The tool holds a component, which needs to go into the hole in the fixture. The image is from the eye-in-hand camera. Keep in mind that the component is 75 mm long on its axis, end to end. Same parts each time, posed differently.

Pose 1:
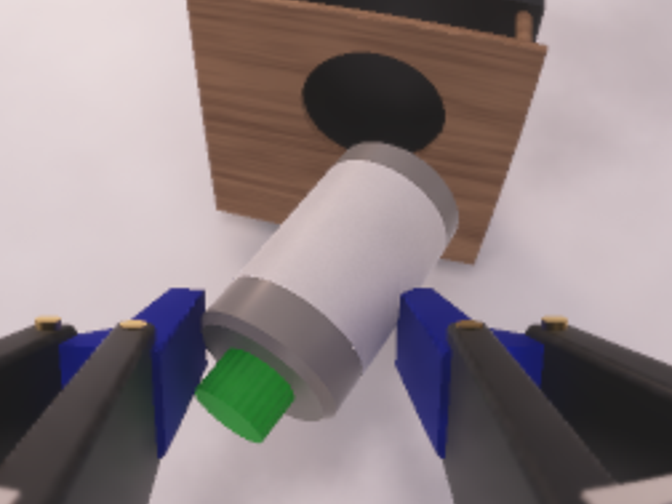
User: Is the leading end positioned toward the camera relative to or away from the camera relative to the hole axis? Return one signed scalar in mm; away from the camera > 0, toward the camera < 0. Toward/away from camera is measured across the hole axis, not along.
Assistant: -4.3
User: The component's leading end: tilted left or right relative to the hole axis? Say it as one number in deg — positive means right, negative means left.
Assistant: 19
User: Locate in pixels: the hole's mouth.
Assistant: (371, 112)
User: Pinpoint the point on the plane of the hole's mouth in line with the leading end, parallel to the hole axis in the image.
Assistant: (416, 112)
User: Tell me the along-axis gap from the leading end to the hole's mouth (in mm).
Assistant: 32.9

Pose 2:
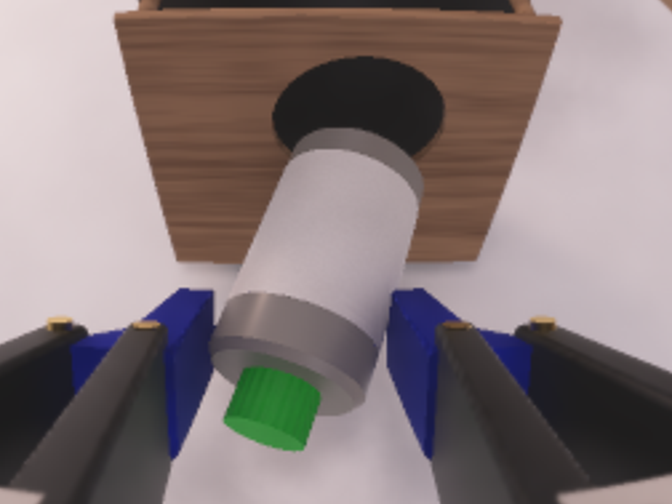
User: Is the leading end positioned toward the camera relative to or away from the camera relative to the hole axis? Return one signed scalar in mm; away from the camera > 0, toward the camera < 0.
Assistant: 12.7
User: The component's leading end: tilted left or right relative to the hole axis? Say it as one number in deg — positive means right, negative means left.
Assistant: 18
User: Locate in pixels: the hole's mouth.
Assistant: (359, 123)
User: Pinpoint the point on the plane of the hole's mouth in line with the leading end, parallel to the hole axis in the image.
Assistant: (357, 156)
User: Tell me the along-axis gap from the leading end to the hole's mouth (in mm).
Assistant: 5.2

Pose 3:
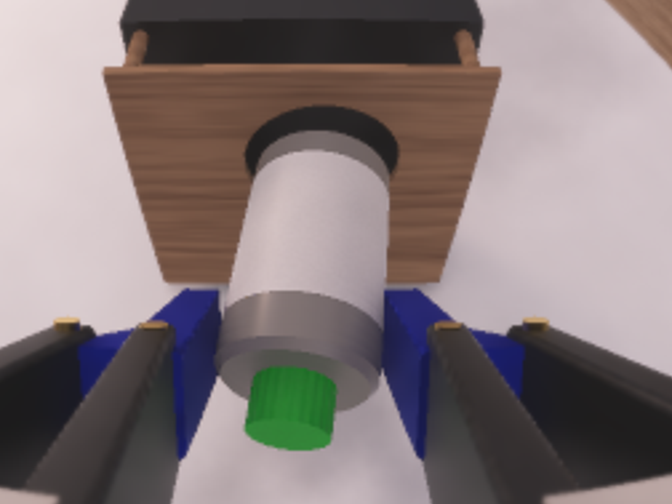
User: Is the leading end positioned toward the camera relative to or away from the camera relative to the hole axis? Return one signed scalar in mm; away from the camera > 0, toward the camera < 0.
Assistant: -5.1
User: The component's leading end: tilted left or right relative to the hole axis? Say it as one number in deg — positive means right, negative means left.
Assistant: 7
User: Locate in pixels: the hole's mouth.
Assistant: (322, 162)
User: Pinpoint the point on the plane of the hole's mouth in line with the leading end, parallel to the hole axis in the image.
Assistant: (322, 150)
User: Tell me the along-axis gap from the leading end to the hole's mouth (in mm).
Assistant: 9.1

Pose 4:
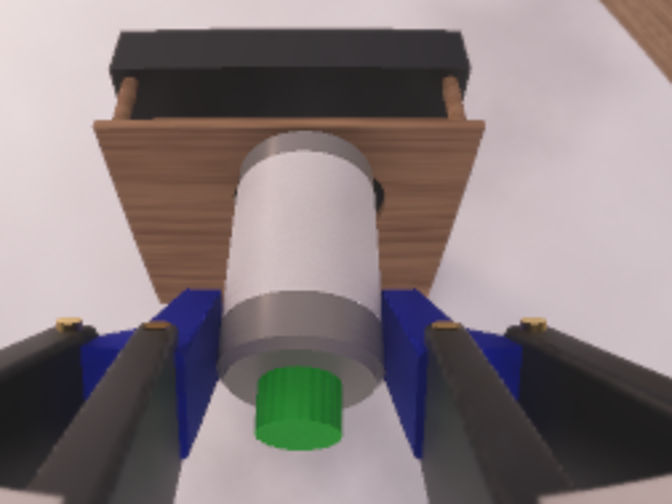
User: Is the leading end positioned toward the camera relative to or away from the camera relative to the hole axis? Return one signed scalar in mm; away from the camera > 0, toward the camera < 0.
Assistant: -16.8
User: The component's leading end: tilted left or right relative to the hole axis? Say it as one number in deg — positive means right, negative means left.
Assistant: 1
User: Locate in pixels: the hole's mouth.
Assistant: (309, 204)
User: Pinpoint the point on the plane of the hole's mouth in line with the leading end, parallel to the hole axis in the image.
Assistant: (306, 169)
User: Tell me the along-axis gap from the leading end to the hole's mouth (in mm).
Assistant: 2.0

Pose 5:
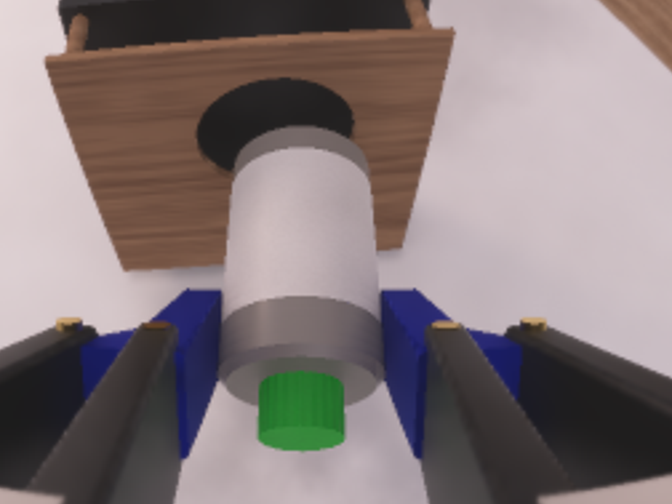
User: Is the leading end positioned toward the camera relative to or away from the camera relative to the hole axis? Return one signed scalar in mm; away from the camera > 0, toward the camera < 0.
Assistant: 1.1
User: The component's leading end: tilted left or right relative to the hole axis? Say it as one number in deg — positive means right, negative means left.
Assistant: 6
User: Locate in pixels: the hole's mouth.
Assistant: (276, 136)
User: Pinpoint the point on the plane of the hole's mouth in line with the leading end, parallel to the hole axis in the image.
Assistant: (296, 136)
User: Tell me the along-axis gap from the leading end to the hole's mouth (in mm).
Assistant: 11.7

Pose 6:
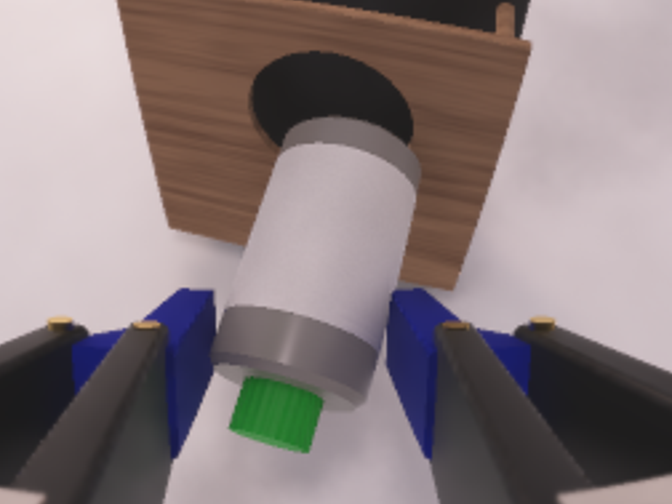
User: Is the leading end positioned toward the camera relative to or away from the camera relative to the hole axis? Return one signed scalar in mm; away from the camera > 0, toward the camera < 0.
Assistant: 1.5
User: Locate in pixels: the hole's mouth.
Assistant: (329, 120)
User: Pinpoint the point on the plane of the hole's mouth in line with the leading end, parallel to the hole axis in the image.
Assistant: (359, 134)
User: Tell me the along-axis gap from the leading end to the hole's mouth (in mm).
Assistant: 7.8

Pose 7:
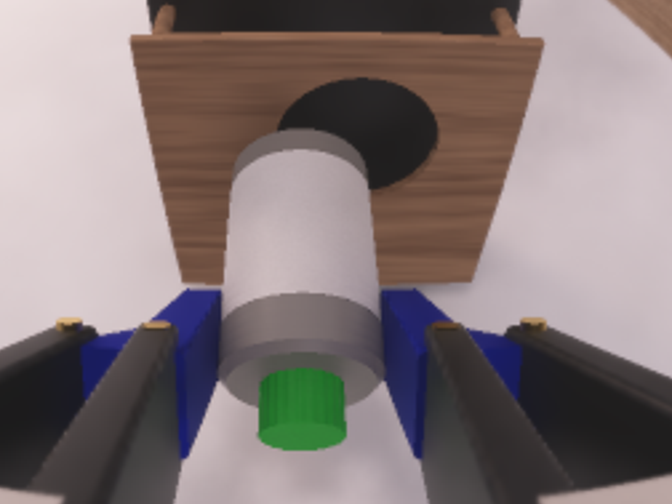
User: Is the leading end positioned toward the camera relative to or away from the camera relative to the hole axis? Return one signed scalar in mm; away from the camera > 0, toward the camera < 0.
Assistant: 4.3
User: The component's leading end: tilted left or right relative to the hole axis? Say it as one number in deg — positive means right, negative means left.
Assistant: 0
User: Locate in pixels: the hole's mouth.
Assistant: (357, 143)
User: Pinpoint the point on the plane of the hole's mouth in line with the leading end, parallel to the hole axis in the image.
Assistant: (299, 157)
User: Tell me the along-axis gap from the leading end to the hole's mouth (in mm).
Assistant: 6.0

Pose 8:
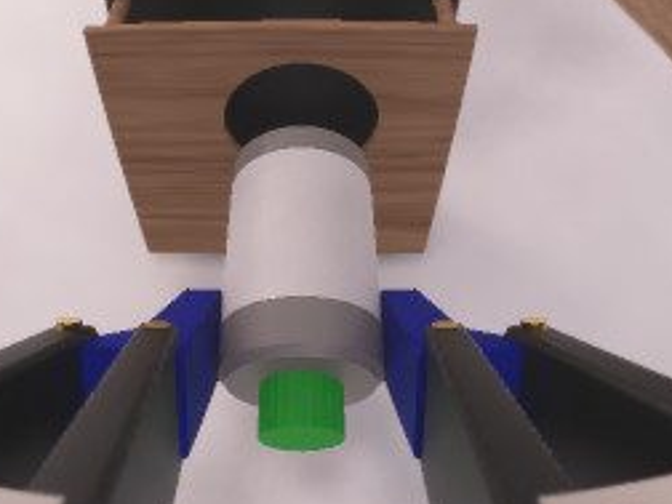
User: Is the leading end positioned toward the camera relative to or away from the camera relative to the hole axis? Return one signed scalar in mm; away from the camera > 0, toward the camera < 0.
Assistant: 0.0
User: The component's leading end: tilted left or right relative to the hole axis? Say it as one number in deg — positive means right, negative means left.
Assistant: 0
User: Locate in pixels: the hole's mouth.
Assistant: (301, 123)
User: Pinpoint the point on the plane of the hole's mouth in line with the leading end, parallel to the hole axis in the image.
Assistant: (301, 123)
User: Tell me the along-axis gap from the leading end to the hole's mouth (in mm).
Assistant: 17.6
